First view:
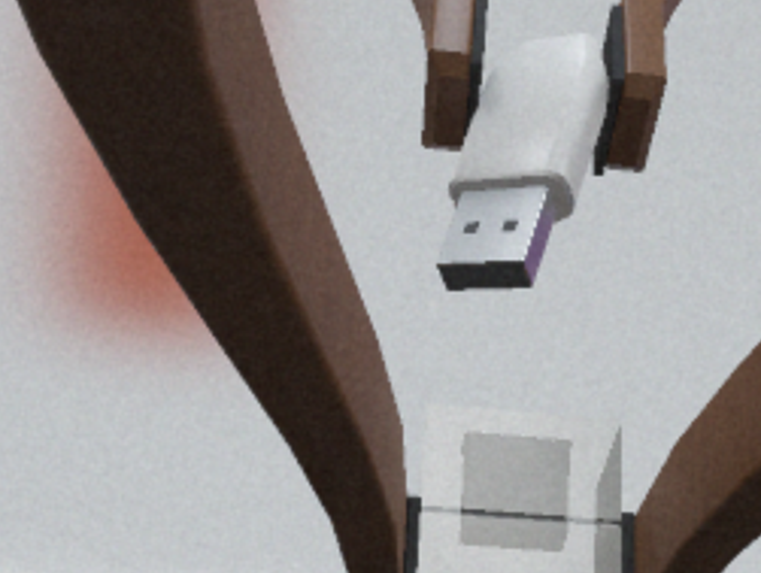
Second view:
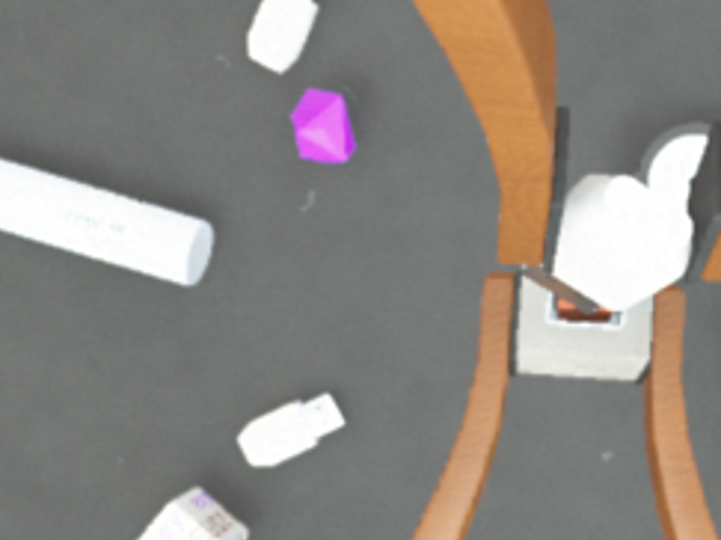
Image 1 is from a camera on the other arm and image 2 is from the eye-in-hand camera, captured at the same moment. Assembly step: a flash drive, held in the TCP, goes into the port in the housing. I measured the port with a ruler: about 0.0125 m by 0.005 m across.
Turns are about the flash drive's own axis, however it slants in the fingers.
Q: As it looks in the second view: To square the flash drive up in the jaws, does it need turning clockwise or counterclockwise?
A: Counterclockwise
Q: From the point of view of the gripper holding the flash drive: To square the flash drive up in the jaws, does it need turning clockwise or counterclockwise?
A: Counterclockwise
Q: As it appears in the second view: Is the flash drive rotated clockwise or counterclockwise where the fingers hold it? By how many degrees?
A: 24° clockwise
